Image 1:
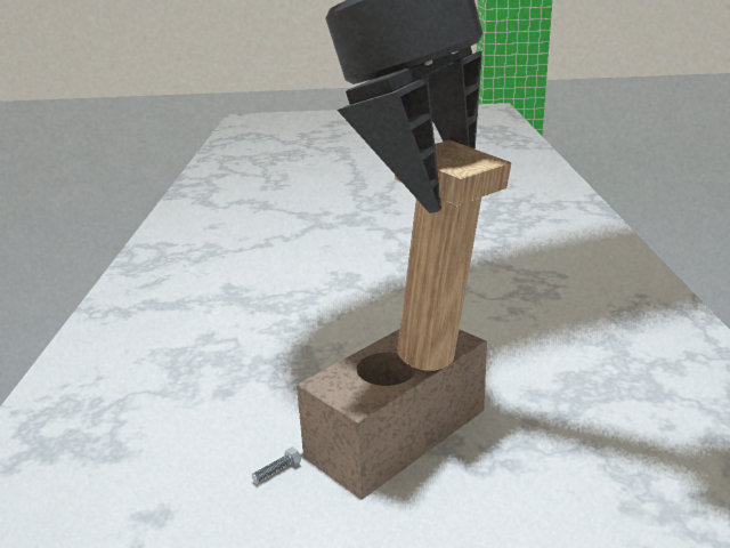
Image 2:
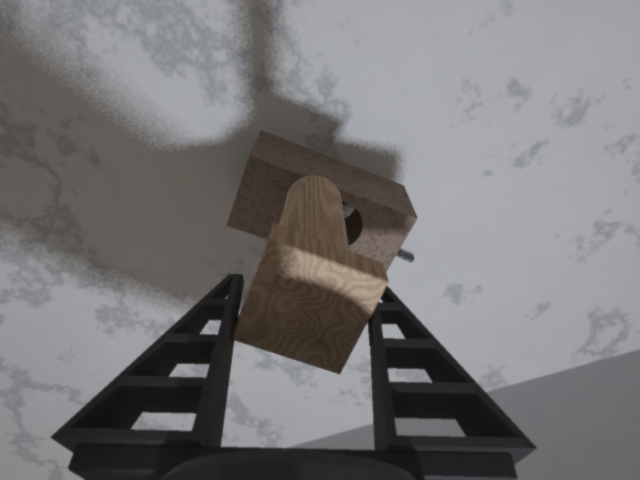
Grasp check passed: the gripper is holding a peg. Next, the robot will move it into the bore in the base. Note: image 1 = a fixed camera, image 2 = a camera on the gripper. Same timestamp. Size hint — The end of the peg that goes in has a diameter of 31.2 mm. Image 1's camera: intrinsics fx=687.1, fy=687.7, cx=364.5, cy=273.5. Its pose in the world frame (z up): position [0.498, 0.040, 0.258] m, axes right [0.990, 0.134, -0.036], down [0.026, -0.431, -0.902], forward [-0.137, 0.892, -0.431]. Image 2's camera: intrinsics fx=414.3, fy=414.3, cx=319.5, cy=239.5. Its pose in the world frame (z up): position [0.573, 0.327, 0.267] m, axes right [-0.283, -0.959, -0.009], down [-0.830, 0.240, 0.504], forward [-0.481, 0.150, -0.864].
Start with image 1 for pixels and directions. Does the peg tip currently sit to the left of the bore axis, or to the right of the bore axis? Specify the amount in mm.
21 mm right

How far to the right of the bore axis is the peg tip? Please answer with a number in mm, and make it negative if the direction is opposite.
+21

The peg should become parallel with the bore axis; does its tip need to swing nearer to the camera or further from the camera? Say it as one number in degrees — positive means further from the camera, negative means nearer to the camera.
-3

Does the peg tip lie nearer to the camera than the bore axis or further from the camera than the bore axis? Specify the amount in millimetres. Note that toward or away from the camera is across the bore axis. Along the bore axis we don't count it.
5 mm further

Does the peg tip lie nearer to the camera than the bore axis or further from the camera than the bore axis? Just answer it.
further

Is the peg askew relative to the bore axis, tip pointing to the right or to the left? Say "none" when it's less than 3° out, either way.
left

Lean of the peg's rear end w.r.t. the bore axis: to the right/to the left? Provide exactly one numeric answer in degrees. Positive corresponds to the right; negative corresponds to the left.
+7
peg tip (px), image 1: (425, 355)
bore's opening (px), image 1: (386, 368)
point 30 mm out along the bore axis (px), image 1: (385, 320)
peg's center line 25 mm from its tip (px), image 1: (431, 317)
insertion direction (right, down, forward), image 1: [0.04, 0.90, 0.43]
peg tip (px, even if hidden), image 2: (313, 201)
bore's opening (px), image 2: (335, 225)
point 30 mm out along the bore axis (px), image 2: (336, 252)
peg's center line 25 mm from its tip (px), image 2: (313, 216)
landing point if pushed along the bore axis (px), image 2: (314, 197)
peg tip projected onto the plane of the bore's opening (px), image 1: (425, 363)
